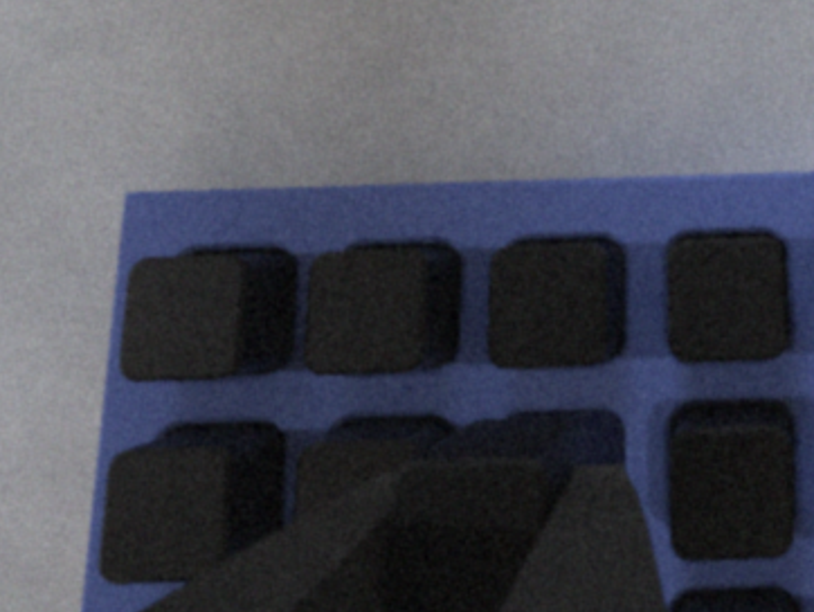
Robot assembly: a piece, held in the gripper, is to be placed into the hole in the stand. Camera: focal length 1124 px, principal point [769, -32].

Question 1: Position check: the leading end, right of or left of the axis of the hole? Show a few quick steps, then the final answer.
Leading end at [523, 484], hole at [561, 478]
Gap along the axis ≈ 21.3 mm
Pushed straight in, it lands at [548, 457]
Its miss has a component of 14.3 px left
Scale that way ≈ 6.2 px/mm
Offset = 14.3 / 6.2 = 2.3 mm
=> Left

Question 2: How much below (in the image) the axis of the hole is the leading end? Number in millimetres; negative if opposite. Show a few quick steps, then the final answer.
Leading end at [523, 484], hole at [561, 478]
Gap along the axis ≈ 21.3 mm
Pushed straight in, it lands at [548, 457]
Its miss has a component of 20.6 px up in the image
Scale that way ≈ 6.67 px/mm
Offset = 20.6 / 6.67 = 3.1 mm
=> -3.1

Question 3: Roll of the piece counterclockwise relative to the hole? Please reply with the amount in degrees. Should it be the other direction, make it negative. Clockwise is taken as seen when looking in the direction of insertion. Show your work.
Across its leading end, its midline runs from [522, 548] to [524, 422]
Matched to the hole, that would run from [522, 548] to [524, 422]
So it's rolled about 0°
=> 0
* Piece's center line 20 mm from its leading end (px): [493, 516]
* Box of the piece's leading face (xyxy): [462, 420, 582, 550]
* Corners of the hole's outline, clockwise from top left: [499, 412], [625, 408], [625, 545], [495, 550]
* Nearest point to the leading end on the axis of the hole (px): [538, 507]
